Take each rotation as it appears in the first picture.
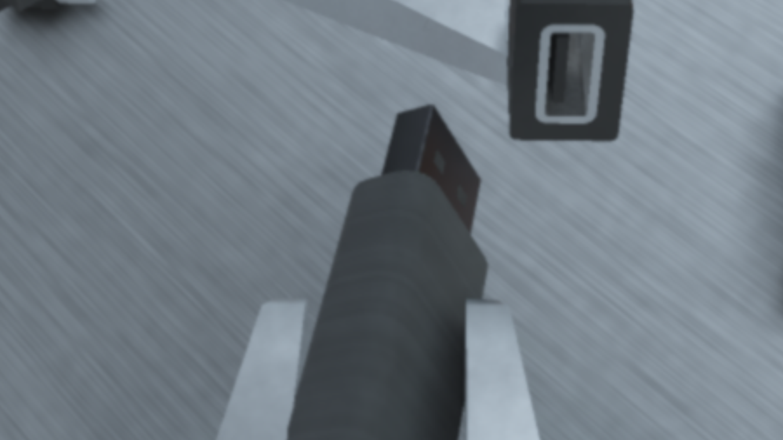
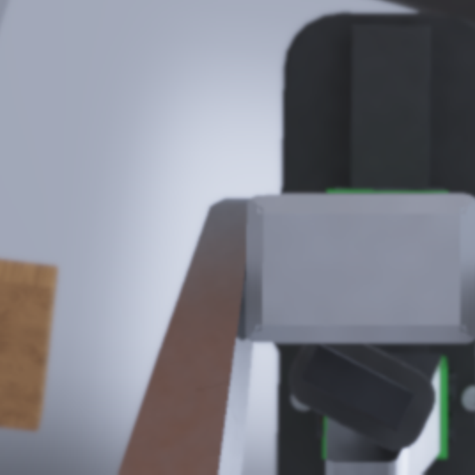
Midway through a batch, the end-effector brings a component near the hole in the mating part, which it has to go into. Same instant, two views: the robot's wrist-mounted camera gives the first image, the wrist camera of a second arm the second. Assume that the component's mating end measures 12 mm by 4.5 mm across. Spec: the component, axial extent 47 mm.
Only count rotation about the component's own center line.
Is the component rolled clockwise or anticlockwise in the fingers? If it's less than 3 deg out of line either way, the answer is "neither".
anticlockwise
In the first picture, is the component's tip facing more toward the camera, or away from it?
away
